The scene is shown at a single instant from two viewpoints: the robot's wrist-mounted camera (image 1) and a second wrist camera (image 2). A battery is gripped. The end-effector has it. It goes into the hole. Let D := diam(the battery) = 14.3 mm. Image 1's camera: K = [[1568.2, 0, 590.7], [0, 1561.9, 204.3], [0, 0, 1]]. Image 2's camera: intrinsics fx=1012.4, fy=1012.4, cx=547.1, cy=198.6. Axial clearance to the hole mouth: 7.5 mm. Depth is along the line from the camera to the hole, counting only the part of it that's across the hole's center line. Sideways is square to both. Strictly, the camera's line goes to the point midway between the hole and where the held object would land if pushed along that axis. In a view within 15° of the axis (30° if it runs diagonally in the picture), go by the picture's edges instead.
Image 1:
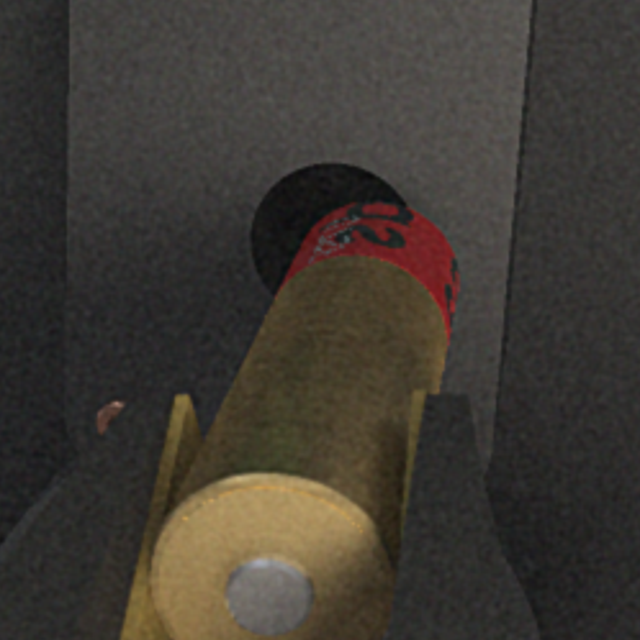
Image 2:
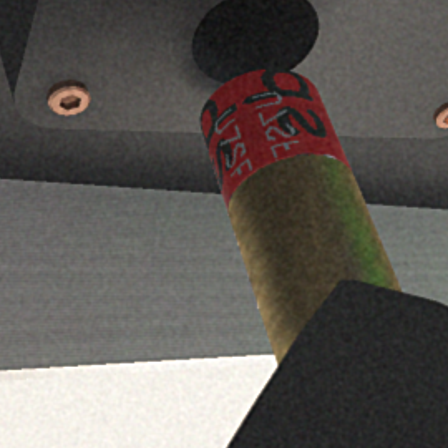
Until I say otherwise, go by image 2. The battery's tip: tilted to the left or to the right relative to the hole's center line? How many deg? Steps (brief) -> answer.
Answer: Tip at (260, 111)
20 mm back along its center line: (308, 240)
If it were straight, that would be at (319, 239)
The difference has a component of 9.9 px to the left
At about 9.4 px/mm, that's 9.9 / 9.4 = 1.1 mm
Its tail end leans asin(1.1 / 20) = 3° that way, so its tip points to the right
=> 3 degrees right
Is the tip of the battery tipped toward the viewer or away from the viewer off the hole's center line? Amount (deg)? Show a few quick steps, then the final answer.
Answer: If it were straight, the battery would be seen about 49° from end-on
It's seen about 48° from end-on
Its tail end leans 49 - 48 = 1° toward the viewer, so its tip points away from the viewer
=> 1 degree away
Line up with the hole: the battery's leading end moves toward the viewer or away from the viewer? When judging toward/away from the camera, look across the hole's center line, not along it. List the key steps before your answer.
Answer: Image 2: tip at (260, 111), hole at (257, 38)
Image 1: tip at (378, 277), hole at (334, 244)
Let g be the gap along the axis, d the offset away from image 2's camera, and s the offset to the right in image 2
s ≈ -3.3 mm
In image 2 it looks 7.9 mm out along the axis: 0.71 g + 0.7 d + 0.01 s = 7.9
In image 1 it looks 0.8 mm out along the axis: 0.32 g - 0.83 d - 0.46 s = 0.8
Solving: g = 7.5 mm, d = 3.7 mm
=> Toward
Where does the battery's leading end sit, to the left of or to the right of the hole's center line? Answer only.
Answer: Left
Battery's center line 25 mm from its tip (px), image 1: (336, 400)
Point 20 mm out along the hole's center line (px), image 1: (295, 314)
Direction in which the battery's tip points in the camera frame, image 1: [-0.01, -0.31, 0.95]
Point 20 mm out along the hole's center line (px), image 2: (314, 158)
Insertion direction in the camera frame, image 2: [-0.46, -0.74, 0.49]
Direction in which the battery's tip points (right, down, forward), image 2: [-0.41, -0.75, 0.52]
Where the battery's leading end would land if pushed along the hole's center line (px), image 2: (241, 68)
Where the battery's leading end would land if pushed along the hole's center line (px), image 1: (388, 252)
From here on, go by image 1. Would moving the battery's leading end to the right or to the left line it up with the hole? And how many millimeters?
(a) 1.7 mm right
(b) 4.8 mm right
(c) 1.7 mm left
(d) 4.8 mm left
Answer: d
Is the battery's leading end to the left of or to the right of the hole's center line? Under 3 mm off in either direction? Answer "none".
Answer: Right
